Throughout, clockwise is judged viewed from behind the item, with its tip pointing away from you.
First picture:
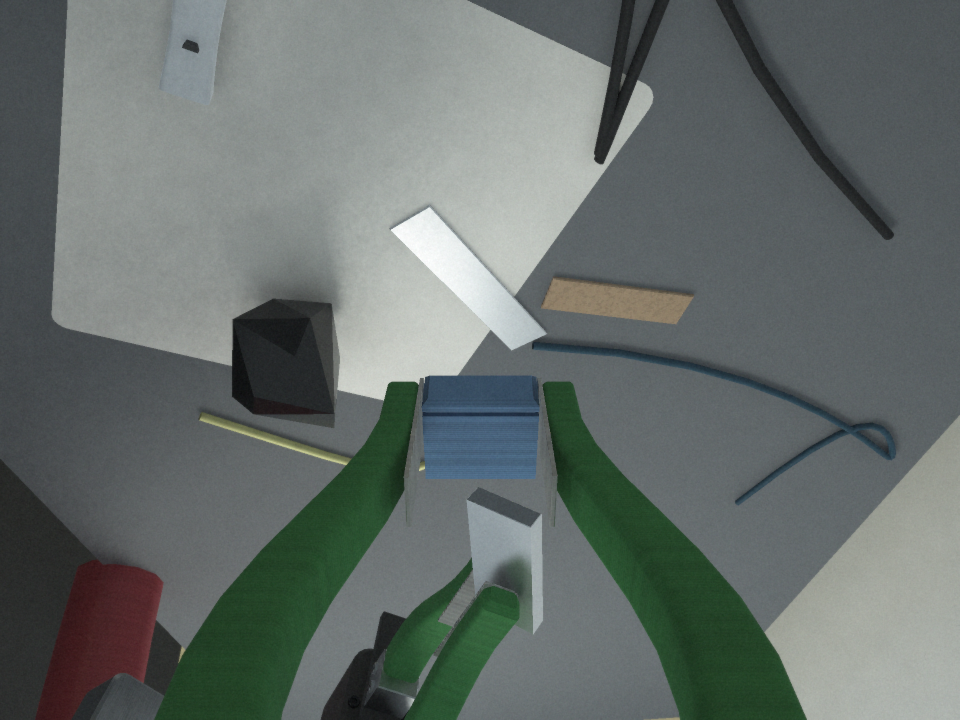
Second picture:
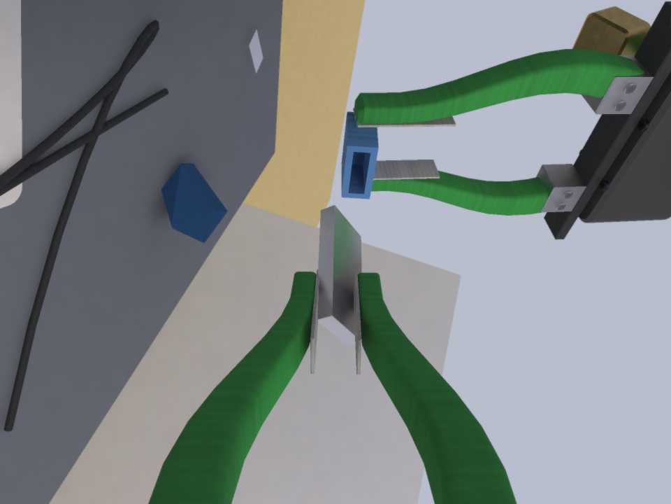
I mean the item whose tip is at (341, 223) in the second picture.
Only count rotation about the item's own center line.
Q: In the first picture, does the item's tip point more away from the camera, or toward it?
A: toward
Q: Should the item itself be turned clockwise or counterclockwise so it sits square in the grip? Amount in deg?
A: 30° clockwise
